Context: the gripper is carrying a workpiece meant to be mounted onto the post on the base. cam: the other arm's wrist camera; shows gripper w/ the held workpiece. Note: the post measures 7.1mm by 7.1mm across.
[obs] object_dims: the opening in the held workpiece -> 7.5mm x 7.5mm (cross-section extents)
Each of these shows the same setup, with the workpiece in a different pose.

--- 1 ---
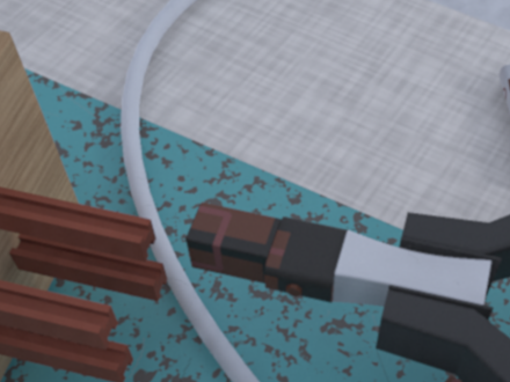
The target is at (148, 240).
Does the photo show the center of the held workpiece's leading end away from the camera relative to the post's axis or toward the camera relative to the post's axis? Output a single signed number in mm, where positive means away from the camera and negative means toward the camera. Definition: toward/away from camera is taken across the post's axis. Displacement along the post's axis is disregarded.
-0.5

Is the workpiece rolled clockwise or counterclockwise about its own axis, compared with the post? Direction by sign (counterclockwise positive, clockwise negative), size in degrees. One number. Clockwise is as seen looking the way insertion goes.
0

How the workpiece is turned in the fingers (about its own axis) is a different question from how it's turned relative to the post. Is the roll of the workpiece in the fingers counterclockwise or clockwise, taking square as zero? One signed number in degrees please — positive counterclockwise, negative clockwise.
0

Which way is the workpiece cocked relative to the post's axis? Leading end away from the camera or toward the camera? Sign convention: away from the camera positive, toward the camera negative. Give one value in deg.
0

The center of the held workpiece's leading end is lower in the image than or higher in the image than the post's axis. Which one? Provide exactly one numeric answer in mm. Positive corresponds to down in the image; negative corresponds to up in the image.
-3.6
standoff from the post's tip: 11.0 mm

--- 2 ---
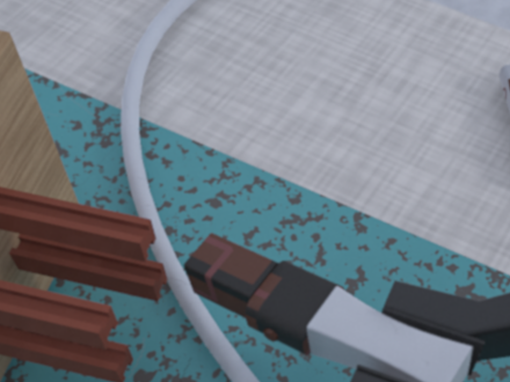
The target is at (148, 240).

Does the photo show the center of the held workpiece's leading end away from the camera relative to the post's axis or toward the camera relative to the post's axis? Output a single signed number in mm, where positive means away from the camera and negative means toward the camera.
3.6

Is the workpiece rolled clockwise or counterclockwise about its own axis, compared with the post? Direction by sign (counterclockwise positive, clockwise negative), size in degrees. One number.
0

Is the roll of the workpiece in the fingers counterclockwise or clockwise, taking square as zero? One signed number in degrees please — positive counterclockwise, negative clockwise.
0

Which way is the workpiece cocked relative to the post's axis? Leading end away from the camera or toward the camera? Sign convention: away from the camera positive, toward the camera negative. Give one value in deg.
16

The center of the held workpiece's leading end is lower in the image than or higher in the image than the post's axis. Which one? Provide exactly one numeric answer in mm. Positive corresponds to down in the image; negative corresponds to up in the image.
2.3
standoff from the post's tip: 12.5 mm

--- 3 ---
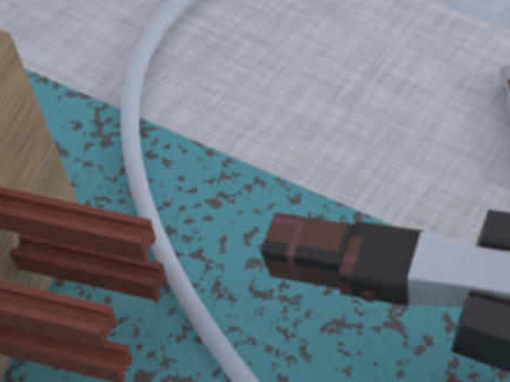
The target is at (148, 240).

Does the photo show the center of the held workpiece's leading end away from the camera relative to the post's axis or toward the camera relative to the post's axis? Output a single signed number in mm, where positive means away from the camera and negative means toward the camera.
3.8

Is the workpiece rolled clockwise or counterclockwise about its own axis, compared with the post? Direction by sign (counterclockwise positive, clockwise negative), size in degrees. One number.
5

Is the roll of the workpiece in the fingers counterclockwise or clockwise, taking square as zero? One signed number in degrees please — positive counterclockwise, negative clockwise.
0

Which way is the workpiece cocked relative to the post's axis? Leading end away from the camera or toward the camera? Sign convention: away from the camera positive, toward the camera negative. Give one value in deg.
10

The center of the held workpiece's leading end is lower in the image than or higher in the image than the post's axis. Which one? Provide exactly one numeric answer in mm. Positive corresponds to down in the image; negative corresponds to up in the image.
-5.2
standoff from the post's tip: 27.9 mm

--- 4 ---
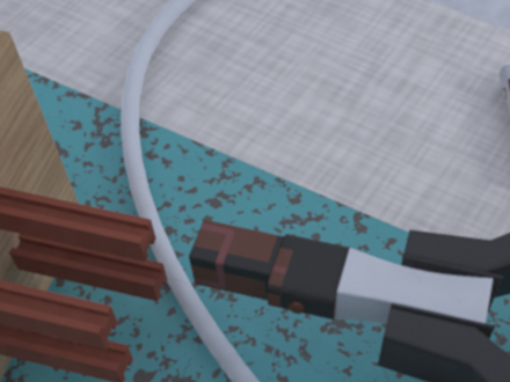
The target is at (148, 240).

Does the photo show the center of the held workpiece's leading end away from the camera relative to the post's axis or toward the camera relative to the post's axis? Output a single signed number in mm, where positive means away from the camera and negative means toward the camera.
0.0

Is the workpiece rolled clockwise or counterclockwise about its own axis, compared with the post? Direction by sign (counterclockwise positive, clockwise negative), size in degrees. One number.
0

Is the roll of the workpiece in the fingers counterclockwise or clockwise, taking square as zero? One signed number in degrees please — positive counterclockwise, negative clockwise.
0

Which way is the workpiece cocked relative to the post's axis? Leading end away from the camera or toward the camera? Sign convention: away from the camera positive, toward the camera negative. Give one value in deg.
0

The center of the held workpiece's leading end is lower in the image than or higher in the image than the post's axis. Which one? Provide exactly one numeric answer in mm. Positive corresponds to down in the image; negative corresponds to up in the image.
0.0
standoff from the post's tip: 12.3 mm

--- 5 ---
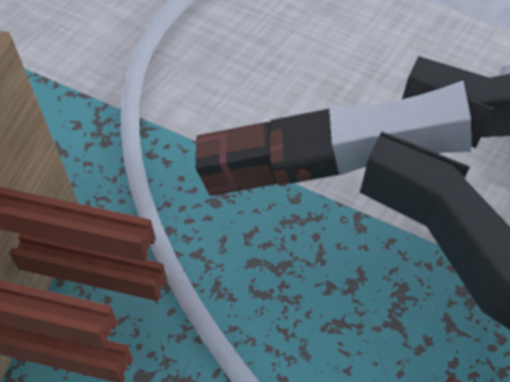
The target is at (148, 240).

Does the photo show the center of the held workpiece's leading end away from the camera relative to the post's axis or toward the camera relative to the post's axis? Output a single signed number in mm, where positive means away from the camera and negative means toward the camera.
18.9

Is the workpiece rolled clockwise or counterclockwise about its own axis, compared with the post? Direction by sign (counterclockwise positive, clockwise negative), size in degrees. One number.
3

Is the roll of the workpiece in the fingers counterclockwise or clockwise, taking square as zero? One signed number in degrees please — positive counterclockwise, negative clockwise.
4

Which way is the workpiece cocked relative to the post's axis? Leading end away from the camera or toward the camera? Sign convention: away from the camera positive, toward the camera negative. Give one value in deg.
0

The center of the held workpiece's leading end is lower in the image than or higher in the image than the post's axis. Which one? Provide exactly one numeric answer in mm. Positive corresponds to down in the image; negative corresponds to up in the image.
-20.0
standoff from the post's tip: 3.7 mm

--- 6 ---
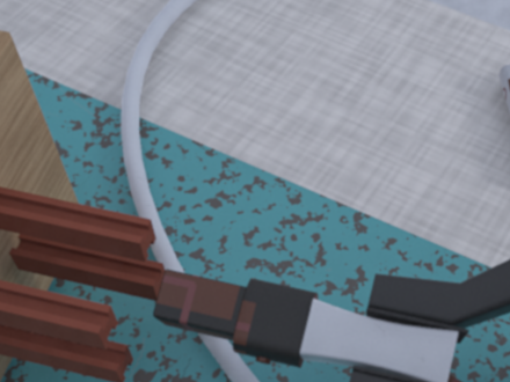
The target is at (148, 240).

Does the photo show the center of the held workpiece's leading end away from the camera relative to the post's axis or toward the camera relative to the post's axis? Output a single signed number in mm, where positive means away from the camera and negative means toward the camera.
-2.3

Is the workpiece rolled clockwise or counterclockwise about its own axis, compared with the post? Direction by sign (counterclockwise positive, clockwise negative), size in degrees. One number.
21

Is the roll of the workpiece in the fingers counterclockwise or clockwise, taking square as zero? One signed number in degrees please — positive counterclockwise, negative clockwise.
0

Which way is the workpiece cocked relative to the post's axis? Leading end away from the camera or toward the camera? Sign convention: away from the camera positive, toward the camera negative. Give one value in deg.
0

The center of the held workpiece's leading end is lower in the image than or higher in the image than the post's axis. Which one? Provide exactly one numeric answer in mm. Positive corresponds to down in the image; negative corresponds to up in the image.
11.8
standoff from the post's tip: 7.4 mm

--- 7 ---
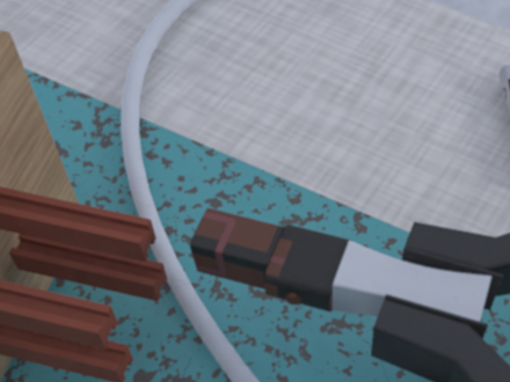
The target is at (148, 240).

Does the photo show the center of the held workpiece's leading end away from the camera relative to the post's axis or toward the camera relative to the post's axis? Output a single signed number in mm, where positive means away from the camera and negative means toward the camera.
2.3

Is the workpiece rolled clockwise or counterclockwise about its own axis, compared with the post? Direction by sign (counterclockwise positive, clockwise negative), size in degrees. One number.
2

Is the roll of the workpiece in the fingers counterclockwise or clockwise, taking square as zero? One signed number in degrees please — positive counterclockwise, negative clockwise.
0

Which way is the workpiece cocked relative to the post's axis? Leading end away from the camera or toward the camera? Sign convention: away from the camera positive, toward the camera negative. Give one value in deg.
4

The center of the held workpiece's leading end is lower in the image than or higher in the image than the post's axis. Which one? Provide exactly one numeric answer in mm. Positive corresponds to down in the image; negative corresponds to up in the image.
-2.9
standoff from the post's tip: 11.7 mm

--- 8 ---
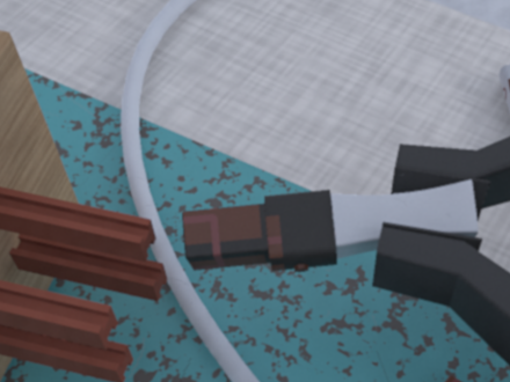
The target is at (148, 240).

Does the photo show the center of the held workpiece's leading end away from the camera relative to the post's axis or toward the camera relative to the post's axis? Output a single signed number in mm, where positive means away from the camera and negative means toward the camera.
1.1

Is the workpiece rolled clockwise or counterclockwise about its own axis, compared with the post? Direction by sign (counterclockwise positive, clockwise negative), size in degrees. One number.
21

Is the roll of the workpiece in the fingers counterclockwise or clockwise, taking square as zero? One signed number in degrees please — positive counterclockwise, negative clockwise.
22

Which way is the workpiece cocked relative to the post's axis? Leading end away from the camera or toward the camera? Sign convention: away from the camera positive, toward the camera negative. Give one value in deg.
-9

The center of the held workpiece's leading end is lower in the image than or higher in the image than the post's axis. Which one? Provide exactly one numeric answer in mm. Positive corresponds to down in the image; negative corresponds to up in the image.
-1.7
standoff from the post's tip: 8.8 mm
